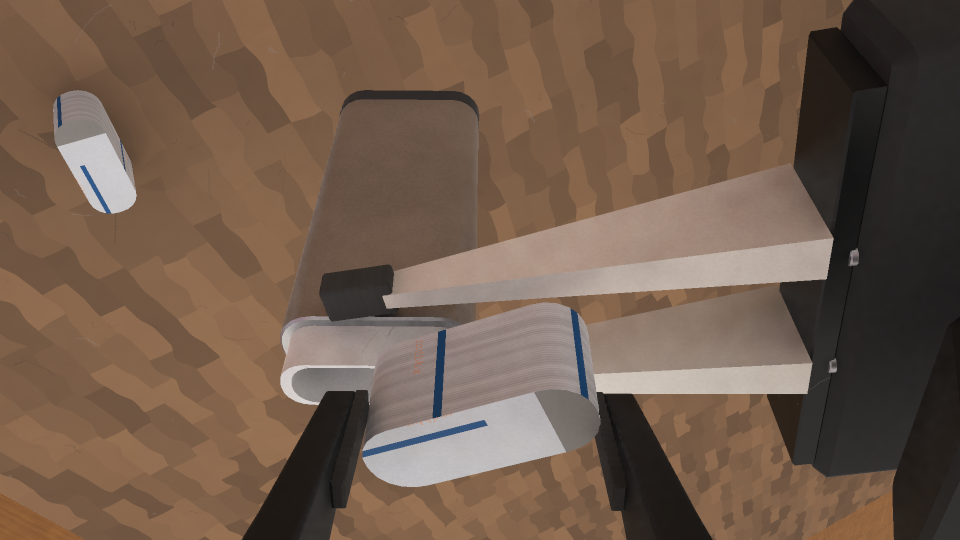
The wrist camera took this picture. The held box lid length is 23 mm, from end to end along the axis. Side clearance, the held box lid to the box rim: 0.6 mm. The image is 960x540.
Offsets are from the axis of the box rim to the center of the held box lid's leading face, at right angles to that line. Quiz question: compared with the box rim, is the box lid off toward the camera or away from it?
Toward it

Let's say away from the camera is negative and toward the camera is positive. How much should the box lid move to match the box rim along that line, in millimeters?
-18.8 mm

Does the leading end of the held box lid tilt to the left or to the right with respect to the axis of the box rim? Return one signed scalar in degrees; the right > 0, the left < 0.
0.2

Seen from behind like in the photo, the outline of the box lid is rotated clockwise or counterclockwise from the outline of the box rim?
counterclockwise

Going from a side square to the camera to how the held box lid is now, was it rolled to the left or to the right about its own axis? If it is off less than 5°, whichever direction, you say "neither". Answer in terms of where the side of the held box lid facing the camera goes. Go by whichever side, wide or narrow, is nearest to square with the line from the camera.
left

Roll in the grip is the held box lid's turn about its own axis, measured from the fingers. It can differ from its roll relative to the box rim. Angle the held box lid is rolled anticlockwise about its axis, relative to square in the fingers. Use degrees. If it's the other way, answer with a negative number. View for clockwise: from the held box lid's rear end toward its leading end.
22.4

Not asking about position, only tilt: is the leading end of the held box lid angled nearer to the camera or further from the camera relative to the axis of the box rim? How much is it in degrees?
further, 1.7°

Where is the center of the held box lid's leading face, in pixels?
(479, 352)

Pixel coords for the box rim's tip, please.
(372, 386)

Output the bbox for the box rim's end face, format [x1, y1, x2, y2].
[280, 365, 463, 405]

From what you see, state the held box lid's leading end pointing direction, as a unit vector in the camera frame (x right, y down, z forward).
[0.01, -0.64, 0.77]

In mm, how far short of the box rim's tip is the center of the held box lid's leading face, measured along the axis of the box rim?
4.7 mm

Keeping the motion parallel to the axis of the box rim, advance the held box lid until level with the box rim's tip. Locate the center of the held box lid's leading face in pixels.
(479, 337)
